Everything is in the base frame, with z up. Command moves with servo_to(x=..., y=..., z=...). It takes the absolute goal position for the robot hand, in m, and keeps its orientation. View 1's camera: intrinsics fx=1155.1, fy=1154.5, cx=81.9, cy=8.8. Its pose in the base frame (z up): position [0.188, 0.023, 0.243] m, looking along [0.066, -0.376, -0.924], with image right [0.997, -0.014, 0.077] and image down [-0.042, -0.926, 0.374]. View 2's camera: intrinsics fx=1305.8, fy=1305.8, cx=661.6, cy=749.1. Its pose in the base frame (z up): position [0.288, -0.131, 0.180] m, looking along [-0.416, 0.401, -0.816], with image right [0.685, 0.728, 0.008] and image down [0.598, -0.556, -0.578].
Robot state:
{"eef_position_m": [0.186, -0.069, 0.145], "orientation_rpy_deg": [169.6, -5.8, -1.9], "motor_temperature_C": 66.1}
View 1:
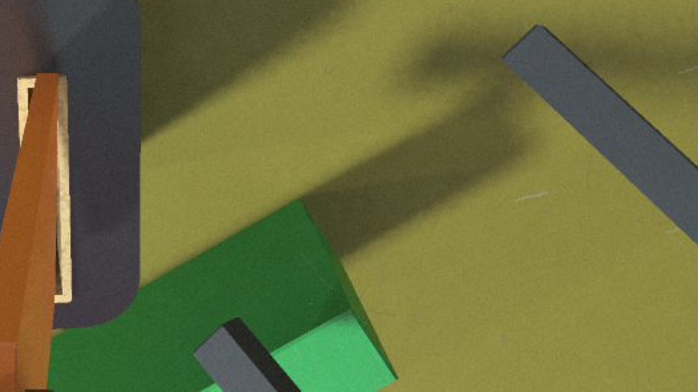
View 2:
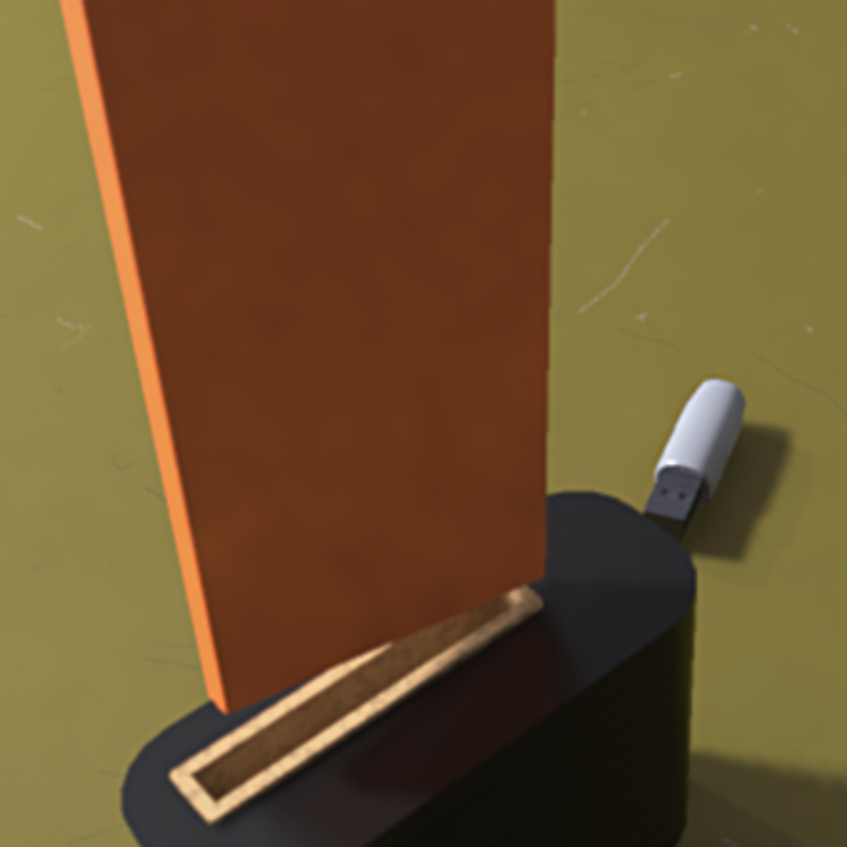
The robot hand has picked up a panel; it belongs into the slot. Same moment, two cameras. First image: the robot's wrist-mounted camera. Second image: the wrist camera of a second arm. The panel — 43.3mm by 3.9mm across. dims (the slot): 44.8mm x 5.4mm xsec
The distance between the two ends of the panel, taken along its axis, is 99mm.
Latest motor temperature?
66.1 C
